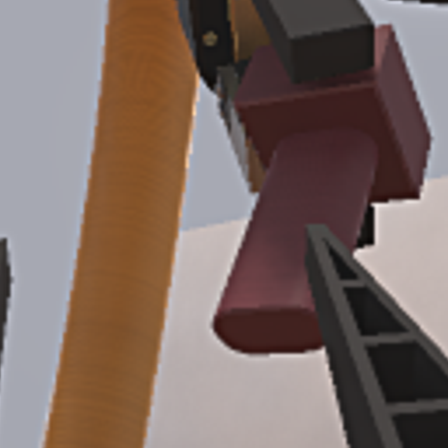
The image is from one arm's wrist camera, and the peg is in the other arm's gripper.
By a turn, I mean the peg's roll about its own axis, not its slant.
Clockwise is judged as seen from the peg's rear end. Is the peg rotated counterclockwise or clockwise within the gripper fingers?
Clockwise
